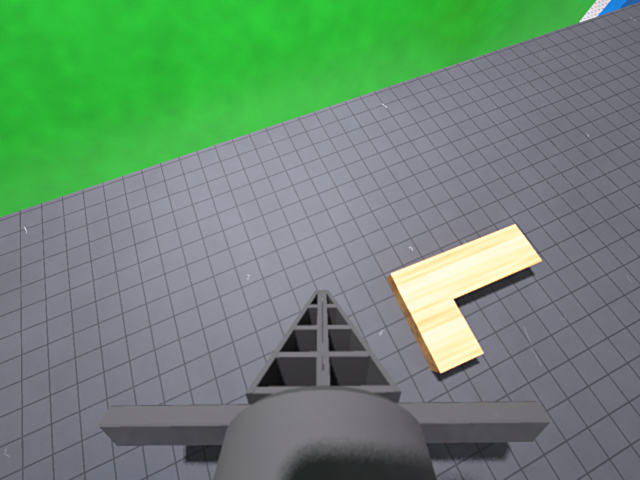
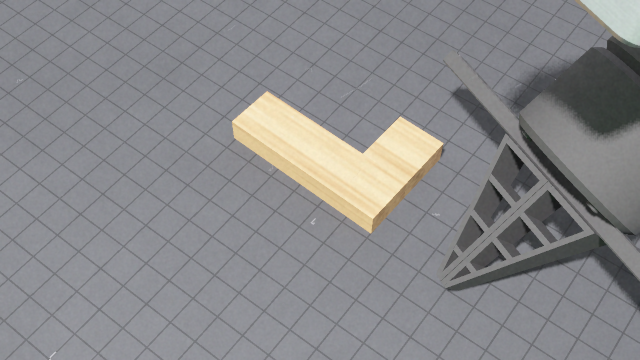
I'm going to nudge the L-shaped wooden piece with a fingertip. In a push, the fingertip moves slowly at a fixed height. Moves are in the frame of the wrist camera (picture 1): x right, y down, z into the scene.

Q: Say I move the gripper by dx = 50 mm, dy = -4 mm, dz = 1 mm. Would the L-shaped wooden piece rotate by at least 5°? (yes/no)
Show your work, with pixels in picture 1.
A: The push goes from [322, 298] to [419, 289].
In picture 1, it goes mostly right.
The center of mass is at [456, 285].
The push's line passes through the center of mass.
Pushing right, through the center of mass, slides it with almost no turn.
Answer: no
